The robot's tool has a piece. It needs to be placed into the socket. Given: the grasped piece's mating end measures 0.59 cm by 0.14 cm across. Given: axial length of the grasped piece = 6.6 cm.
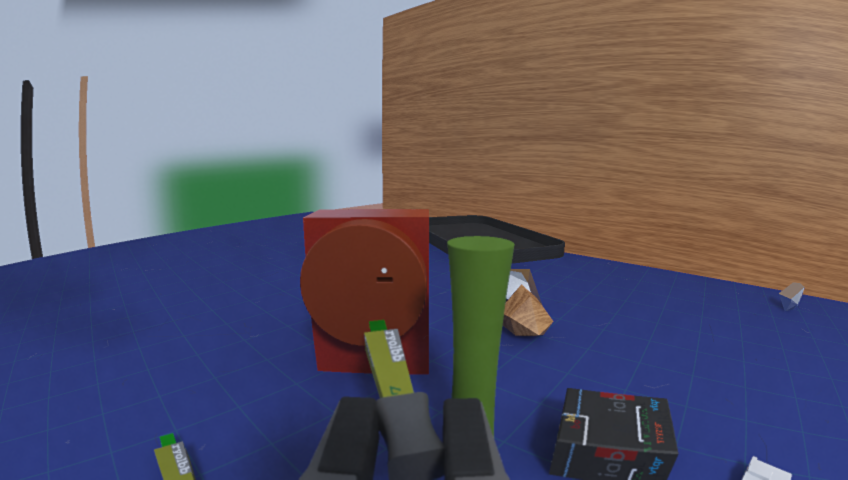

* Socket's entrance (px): x=384, y=280
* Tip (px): x=376, y=321
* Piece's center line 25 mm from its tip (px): x=388, y=364
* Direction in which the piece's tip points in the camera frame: [-0.26, -0.38, 0.89]
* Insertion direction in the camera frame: [0.00, -0.21, 0.98]
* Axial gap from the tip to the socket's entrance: 16.8 mm
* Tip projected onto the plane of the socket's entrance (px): x=381, y=305
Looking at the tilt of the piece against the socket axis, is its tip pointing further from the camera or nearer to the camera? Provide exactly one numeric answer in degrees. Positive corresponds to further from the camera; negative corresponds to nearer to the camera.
-6
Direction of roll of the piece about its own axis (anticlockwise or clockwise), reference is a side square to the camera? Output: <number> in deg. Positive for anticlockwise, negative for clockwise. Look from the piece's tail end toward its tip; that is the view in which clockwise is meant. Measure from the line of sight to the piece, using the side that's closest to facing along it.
-10
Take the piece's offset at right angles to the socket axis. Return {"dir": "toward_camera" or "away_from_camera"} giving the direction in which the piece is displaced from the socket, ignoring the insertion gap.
{"dir": "away_from_camera"}
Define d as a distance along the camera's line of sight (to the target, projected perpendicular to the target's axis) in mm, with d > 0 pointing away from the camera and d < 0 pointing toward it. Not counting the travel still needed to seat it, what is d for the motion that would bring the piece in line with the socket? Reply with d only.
-10.9
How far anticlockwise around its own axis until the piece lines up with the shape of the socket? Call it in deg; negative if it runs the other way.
0
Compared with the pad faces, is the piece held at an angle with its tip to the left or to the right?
Left
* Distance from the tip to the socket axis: 11.1 mm
